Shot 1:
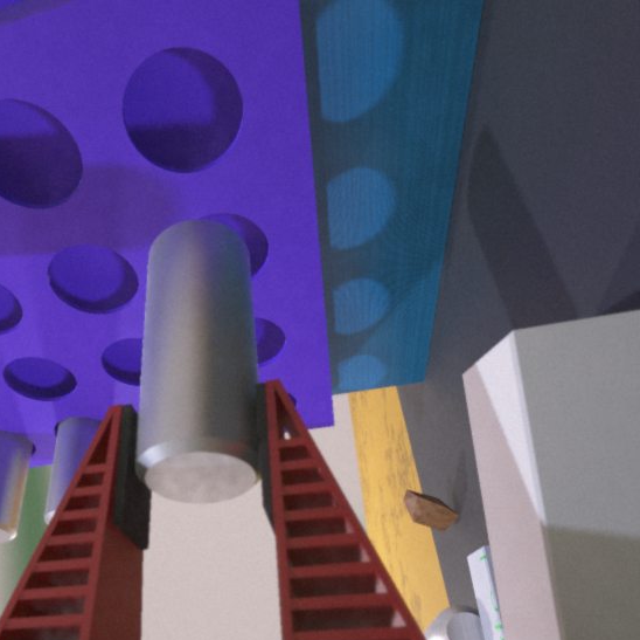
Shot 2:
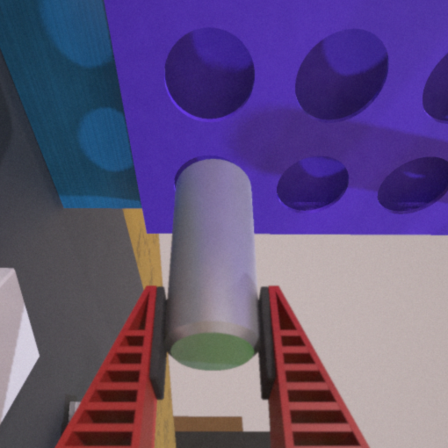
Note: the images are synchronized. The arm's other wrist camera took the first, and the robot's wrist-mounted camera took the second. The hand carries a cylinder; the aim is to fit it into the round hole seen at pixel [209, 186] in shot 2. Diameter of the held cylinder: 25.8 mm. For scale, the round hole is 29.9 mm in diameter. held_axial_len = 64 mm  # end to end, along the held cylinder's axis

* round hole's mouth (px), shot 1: (183, 116)
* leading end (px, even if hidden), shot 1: (199, 258)
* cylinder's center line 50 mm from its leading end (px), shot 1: (200, 420)
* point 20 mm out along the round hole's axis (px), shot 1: (181, 164)
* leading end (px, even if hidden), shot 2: (213, 187)
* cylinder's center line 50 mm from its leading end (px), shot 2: (212, 309)
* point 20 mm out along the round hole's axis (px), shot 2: (209, 220)
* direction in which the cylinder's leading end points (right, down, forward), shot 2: [0.01, -0.86, 0.51]
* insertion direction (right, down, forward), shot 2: [0.00, -0.86, 0.51]
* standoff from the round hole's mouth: 26.4 mm
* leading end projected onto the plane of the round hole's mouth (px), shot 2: (213, 140)
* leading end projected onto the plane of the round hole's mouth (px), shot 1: (199, 193)
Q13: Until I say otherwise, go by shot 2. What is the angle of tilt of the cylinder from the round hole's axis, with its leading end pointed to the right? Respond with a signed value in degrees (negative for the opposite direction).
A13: 0.3
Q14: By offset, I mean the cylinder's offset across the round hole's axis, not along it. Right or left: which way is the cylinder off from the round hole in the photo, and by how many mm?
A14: Right, 1.5 mm
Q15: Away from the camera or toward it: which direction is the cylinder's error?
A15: Toward the camera.
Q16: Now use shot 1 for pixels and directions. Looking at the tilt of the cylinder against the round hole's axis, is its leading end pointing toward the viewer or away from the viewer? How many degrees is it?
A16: away, 0.1°
